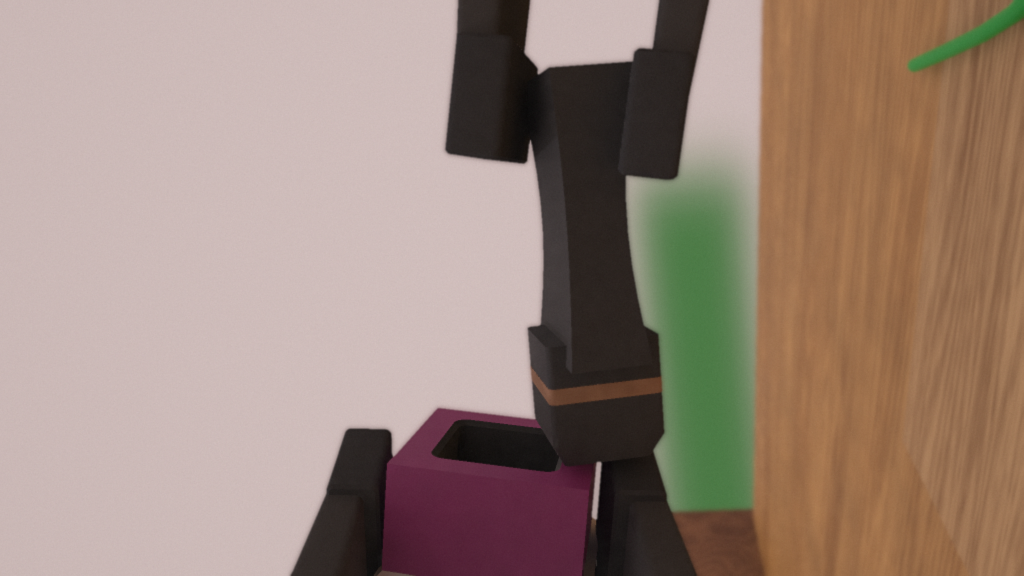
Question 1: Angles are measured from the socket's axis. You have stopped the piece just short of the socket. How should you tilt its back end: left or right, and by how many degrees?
Right, 9°
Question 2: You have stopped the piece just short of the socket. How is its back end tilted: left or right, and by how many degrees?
Left, 9°
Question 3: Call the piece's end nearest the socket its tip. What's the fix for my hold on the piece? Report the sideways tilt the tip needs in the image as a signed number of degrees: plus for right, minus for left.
-9°
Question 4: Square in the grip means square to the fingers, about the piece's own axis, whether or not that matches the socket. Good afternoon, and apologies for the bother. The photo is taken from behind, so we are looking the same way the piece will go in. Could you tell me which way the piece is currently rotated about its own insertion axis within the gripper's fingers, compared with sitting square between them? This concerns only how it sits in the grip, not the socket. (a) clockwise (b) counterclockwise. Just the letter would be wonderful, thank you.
b
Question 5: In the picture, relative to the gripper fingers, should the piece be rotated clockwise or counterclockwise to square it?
It should be rotated clockwise.
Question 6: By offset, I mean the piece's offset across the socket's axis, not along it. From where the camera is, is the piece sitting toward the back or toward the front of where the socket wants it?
front
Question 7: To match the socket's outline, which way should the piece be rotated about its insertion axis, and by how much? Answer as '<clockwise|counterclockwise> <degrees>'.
clockwise 18
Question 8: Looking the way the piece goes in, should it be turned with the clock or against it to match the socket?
With it
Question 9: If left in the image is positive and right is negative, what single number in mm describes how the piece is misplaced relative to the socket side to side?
-14.2 mm
